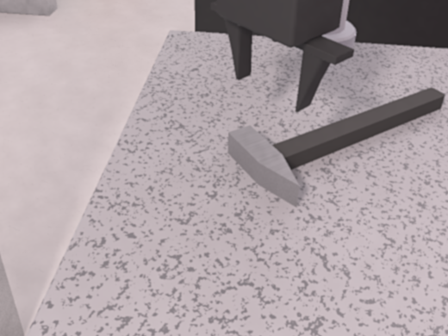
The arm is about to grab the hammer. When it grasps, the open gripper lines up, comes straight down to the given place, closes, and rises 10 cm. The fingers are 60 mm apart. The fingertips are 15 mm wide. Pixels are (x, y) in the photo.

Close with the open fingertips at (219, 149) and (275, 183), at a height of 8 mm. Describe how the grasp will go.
A finger hits the hammer on the way in.
